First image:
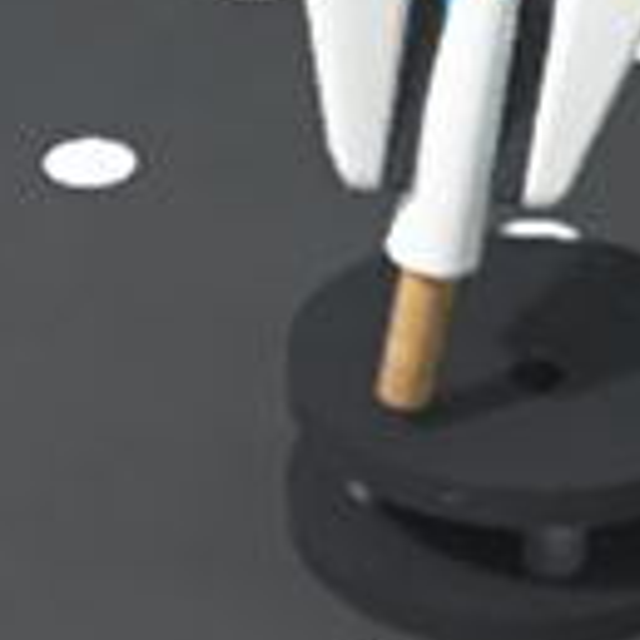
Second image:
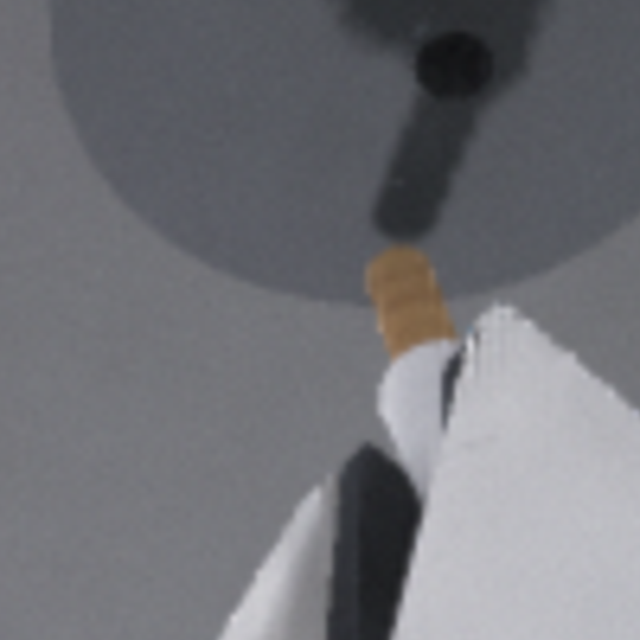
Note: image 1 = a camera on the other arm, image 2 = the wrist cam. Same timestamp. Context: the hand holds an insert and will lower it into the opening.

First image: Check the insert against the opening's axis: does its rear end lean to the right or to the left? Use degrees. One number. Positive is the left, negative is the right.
-8
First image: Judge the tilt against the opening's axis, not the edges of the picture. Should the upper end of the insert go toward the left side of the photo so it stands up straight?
Yes
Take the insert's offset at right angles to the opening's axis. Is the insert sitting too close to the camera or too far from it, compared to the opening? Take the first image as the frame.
Too close
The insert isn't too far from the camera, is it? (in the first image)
No, it isn't.
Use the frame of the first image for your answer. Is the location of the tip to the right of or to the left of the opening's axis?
Left
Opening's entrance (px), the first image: (537, 375)
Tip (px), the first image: (403, 395)
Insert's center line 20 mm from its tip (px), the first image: (455, 150)
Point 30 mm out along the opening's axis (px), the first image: (569, 4)
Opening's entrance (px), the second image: (454, 66)
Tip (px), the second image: (398, 273)
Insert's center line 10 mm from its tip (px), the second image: (431, 370)
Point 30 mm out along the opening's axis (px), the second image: (522, 434)
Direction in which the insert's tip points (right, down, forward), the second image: [-0.20, -0.61, 0.77]
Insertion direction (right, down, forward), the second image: [-0.10, -0.70, 0.70]
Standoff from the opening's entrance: 2.5 mm
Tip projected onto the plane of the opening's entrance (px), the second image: (395, 246)
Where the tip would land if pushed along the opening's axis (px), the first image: (402, 423)
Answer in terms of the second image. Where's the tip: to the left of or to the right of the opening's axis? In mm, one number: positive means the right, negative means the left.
-5.0
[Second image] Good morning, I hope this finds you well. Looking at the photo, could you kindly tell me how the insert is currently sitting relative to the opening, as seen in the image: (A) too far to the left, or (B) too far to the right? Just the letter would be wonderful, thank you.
A
